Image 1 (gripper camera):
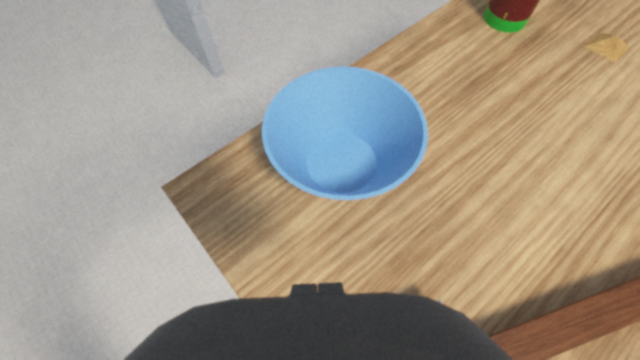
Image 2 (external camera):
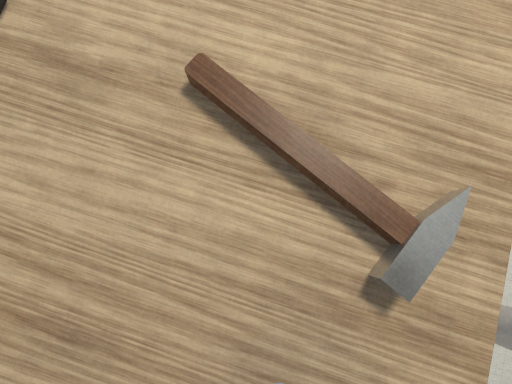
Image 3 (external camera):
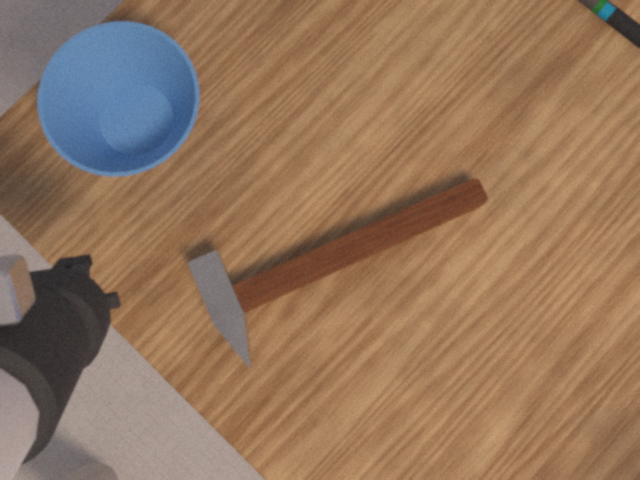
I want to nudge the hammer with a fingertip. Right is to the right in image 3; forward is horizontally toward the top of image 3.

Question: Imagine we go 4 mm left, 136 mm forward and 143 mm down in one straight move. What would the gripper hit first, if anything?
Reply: The bowl
